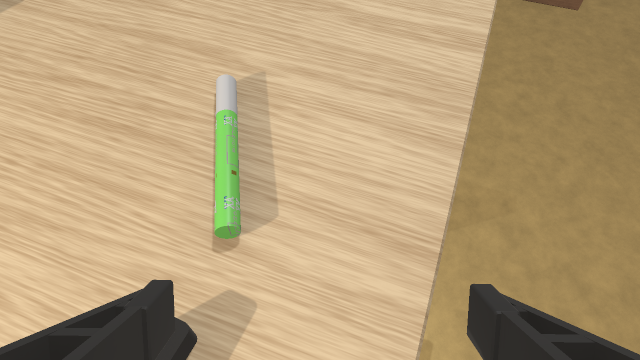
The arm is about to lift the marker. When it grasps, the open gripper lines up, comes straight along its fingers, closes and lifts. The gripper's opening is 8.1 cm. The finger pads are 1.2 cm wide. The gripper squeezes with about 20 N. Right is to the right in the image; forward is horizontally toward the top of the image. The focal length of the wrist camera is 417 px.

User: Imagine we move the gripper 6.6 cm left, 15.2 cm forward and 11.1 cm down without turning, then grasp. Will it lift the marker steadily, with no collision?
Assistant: Yes

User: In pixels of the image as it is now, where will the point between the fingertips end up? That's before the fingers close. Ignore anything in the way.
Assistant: (226, 149)

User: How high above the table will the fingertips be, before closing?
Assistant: 1.0 cm
